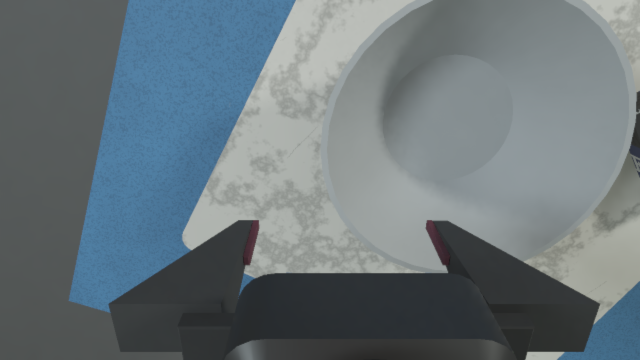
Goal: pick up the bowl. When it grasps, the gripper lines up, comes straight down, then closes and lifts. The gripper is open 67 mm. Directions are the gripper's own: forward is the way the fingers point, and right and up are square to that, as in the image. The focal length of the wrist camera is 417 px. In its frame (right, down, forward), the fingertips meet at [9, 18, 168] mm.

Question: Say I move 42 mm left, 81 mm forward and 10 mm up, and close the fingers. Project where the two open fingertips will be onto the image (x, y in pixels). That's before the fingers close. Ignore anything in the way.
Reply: [202, 137] and [320, 137]

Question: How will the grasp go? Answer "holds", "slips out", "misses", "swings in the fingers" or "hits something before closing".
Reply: hits something before closing

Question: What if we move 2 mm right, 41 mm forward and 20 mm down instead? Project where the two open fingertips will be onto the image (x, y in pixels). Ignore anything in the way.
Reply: [274, 218] and [405, 218]

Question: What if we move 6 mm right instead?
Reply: [275, 223] and [441, 224]

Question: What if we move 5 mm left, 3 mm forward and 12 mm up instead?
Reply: [245, 193] and [413, 194]

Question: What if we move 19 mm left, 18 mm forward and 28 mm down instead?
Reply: [226, 256] and [369, 256]

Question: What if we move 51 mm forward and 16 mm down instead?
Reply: [273, 201] and [399, 201]

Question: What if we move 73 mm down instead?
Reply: [267, 359] and [409, 358]

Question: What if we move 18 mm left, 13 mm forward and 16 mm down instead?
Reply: [225, 240] and [375, 241]

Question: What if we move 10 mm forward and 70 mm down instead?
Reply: [269, 337] and [406, 337]
